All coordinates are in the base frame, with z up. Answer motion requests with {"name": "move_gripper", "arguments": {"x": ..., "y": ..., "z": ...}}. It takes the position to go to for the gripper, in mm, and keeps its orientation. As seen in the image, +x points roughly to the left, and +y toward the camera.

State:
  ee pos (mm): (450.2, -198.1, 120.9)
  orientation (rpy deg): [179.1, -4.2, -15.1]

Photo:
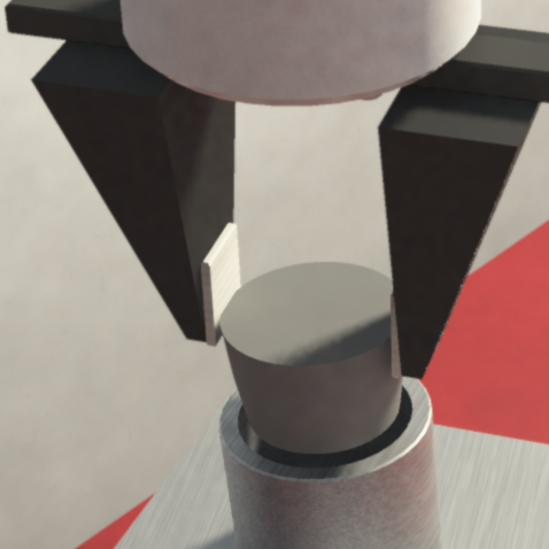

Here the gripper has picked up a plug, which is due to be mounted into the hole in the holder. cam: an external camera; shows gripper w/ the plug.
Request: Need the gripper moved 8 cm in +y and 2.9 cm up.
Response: {"name": "move_gripper", "arguments": {"x": 450.2, "y": -118.1, "z": 149.9}}
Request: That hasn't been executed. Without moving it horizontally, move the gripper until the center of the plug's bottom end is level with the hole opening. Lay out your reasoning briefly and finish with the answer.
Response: Now at (450.2, -198.1, 120.9)
Move by (0.0, 0.0, -1.6)
x: 450.2 + 0.0 = 450.2
y: -198.1 + 0.0 = -198.1
z: 120.9 - 1.6 = 119.3
=> {"name": "move_gripper", "arguments": {"x": 450.2, "y": -198.1, "z": 119.3}}
